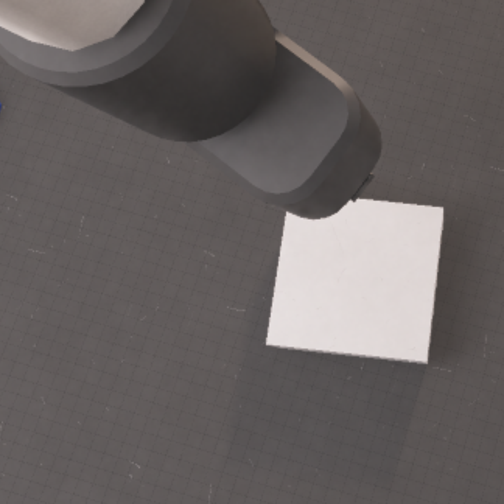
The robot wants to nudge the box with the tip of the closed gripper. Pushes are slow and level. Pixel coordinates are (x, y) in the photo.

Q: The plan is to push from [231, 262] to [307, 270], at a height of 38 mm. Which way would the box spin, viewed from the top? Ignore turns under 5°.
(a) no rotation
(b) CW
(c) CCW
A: a
